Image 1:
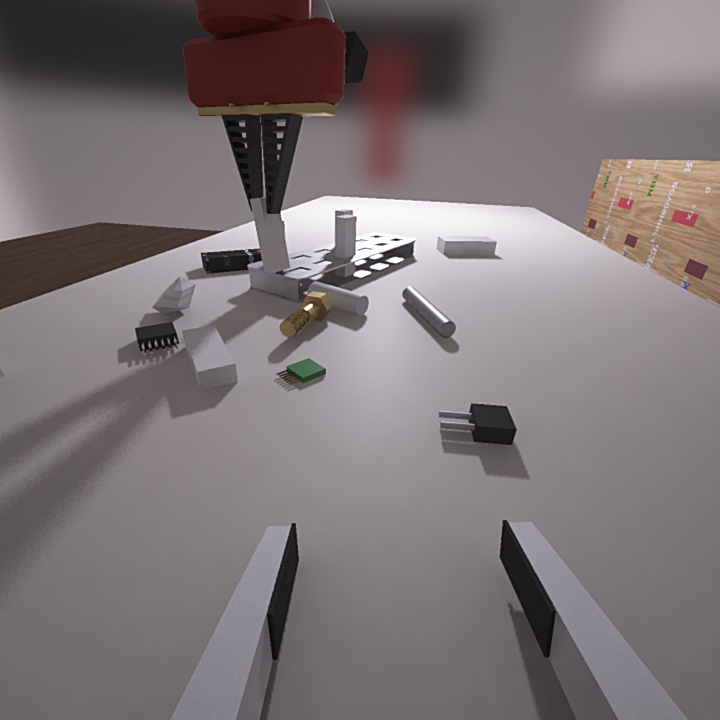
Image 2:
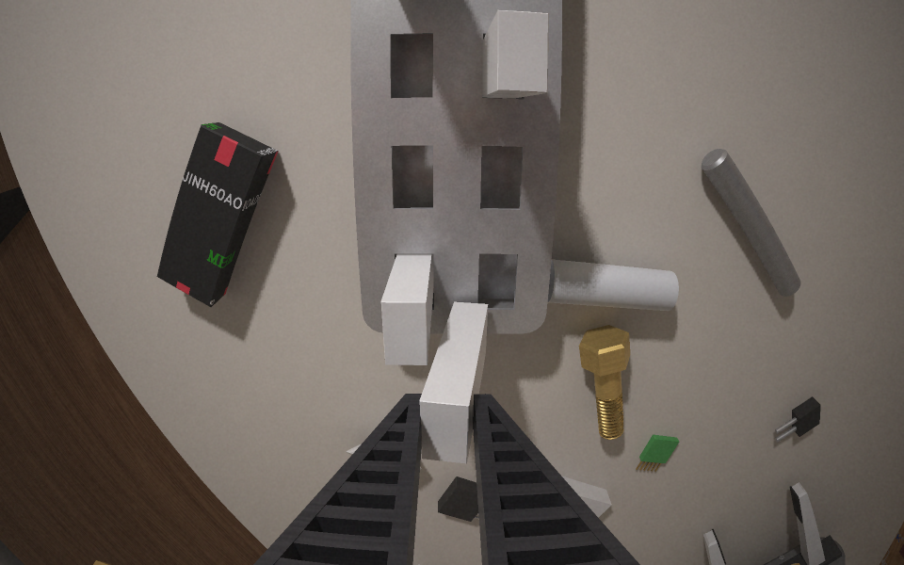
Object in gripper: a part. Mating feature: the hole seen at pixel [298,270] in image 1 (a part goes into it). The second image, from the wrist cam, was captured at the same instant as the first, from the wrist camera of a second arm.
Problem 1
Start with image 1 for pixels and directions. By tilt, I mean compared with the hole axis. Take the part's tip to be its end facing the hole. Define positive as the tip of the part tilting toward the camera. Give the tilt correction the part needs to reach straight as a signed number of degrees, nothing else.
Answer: -6

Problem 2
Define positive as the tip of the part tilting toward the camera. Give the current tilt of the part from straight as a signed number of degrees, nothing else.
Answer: 6

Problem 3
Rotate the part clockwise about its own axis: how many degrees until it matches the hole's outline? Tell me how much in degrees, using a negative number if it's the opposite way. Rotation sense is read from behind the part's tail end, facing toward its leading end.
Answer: 0

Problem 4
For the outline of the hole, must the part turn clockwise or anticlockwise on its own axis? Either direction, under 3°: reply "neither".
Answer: neither

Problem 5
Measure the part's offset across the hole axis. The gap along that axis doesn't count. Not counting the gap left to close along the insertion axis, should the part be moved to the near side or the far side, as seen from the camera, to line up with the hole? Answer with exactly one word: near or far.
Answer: far

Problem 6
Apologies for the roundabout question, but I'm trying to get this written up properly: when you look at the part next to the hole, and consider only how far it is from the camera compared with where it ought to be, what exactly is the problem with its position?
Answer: It's too close to the camera

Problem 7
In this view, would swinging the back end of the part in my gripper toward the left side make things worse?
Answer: Yes

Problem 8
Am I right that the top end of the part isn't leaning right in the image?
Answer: Yes
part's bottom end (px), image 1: [277, 270]
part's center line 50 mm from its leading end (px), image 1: [265, 205]
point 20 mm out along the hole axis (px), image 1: [297, 246]
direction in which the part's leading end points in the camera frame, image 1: [0.10, 0.91, 0.41]
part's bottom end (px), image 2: [470, 327]
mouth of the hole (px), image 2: [497, 282]
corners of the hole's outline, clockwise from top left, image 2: [479, 253], [517, 254], [514, 309], [477, 309]
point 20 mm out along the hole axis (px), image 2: [503, 307]
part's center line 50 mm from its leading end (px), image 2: [447, 418]
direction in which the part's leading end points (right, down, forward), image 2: [0.15, -0.38, 0.91]
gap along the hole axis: 2.0 mm
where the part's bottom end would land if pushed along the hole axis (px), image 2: [470, 325]
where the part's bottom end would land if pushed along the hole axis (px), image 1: [277, 272]

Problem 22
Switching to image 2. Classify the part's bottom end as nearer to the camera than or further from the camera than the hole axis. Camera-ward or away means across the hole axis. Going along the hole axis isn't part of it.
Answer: further
